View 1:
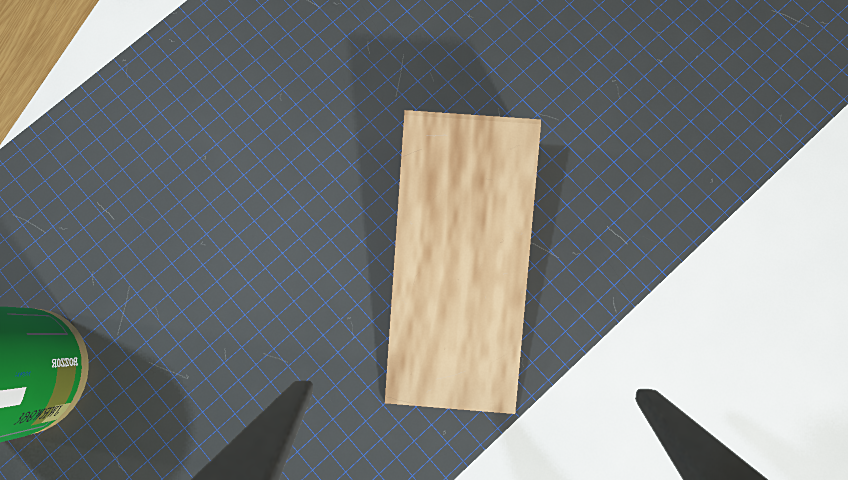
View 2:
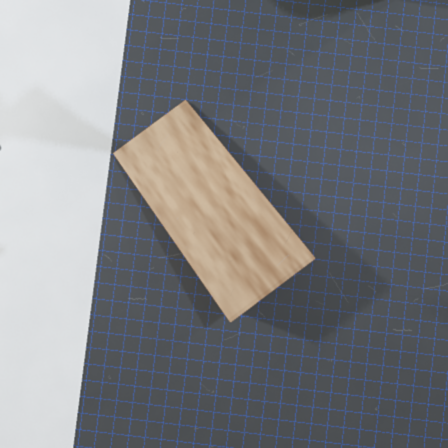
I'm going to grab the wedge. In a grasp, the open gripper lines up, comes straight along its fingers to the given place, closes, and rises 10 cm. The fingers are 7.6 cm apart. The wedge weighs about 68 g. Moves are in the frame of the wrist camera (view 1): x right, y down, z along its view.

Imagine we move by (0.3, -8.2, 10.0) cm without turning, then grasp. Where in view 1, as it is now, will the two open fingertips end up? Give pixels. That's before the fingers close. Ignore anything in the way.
(367, 125) and (552, 128)

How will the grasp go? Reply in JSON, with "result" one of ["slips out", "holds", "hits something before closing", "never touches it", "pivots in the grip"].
{"result": "holds"}
